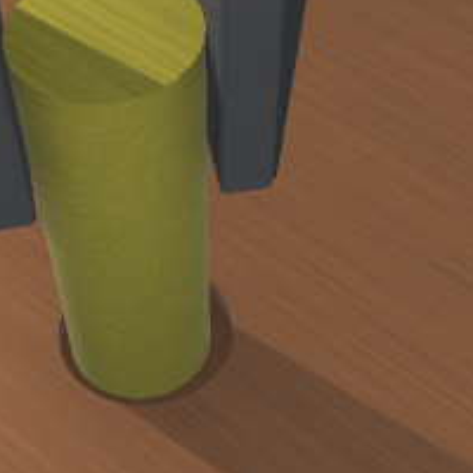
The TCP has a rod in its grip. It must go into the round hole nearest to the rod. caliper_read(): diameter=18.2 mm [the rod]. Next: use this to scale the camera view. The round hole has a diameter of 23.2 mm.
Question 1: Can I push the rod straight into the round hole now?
Yes. It's lined up and straight, so push it straight in.
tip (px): x=140, y=339
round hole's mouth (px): x=145, y=330
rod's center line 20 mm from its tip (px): x=128, y=237
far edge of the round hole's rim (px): x=137, y=261
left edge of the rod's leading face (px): x=71, y=347
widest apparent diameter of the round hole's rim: 176 px
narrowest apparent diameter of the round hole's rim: 143 px
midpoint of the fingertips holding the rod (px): x=118, y=153
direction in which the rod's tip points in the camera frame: [0.05, 0.47, 0.88]
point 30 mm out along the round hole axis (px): x=127, y=163
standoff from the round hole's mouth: 0.2 mm
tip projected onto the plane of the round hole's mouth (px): x=140, y=339
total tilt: 0°
